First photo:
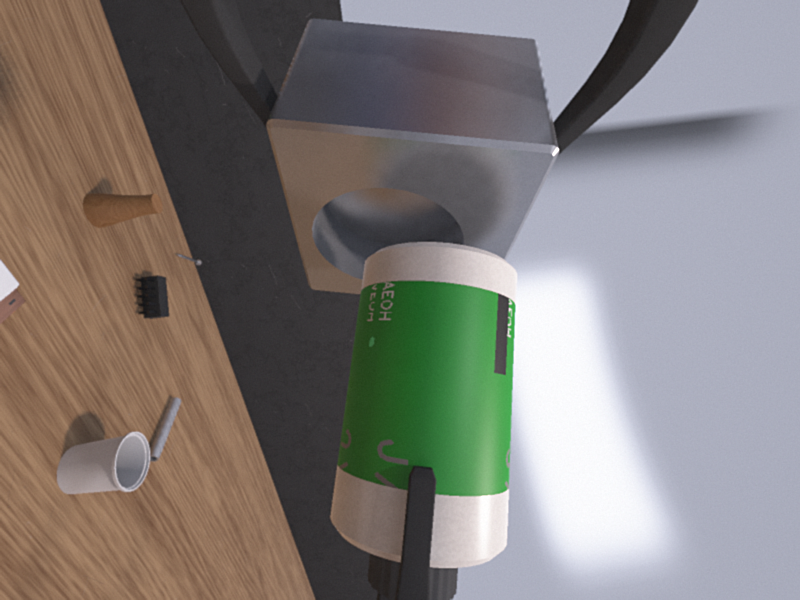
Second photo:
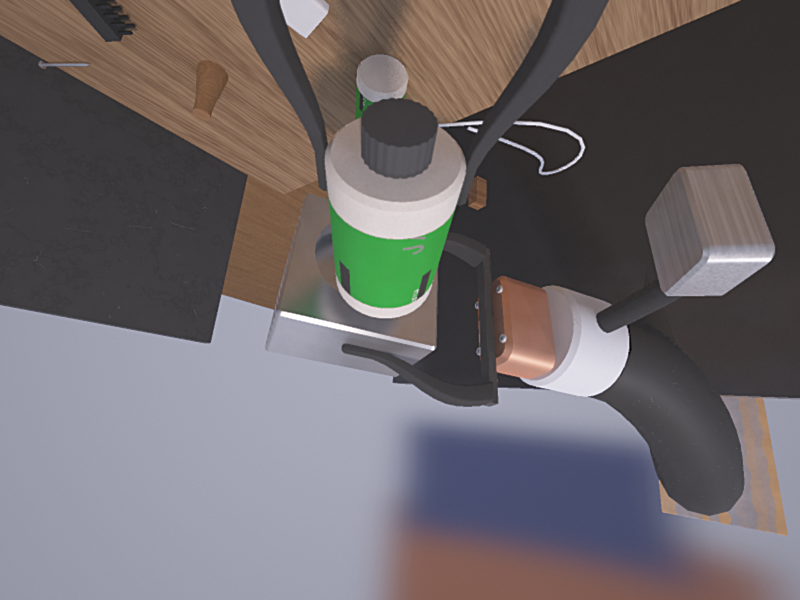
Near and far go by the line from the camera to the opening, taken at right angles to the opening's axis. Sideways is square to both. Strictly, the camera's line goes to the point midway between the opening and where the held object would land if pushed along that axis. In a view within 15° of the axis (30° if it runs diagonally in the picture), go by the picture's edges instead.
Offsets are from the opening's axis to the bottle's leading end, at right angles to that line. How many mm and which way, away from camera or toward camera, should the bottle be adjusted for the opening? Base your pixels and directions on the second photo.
13.1 mm away from the camera.
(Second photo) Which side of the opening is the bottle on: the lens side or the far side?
the lens side
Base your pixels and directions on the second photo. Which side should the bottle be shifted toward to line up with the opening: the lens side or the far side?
the far side
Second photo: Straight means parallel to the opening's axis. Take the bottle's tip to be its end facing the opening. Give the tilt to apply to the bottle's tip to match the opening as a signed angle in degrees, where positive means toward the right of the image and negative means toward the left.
-17°
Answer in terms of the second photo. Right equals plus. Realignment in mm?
-14.0 mm
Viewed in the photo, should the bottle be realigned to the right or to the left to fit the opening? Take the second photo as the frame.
Left
